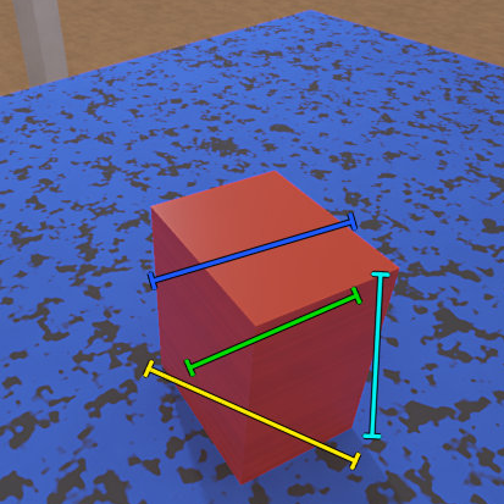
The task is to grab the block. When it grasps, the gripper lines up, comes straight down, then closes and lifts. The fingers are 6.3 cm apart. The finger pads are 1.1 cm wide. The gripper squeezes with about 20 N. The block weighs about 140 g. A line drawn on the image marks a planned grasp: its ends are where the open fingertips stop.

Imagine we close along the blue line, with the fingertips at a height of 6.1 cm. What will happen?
It's held firmly, and lifts cleanly.
